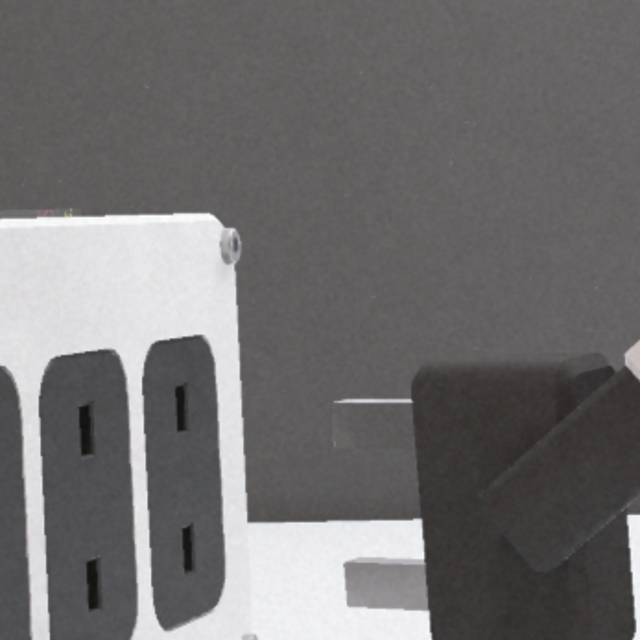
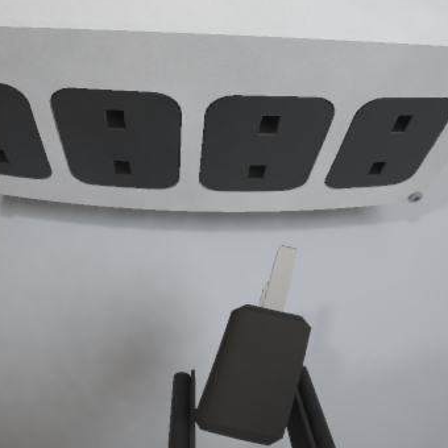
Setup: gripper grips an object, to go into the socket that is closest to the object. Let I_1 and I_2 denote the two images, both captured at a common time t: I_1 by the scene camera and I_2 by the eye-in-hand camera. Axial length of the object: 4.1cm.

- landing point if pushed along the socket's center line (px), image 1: [90, 507]
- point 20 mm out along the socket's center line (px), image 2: [270, 210]
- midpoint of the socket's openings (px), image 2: [262, 151]
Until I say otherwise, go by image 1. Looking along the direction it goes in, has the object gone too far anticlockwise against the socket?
Yes
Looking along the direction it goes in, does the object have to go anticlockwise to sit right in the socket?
No
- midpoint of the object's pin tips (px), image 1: [344, 502]
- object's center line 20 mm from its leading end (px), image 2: [257, 348]
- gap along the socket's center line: 37.5 mm
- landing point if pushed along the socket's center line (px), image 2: [262, 151]
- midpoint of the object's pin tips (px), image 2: [278, 271]
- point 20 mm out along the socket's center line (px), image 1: [224, 505]
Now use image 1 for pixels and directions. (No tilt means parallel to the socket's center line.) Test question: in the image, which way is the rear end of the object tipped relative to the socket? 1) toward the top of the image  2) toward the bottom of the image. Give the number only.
2
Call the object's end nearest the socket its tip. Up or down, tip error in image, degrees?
Up 2°
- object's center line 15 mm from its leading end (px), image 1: [436, 504]
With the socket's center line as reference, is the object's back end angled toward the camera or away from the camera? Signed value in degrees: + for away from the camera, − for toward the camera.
-19
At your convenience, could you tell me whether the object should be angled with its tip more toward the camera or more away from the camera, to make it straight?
Toward
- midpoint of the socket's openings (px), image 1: [90, 507]
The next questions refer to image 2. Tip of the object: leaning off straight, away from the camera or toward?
Away
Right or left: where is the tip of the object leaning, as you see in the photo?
right
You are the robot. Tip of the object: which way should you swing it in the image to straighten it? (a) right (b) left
b
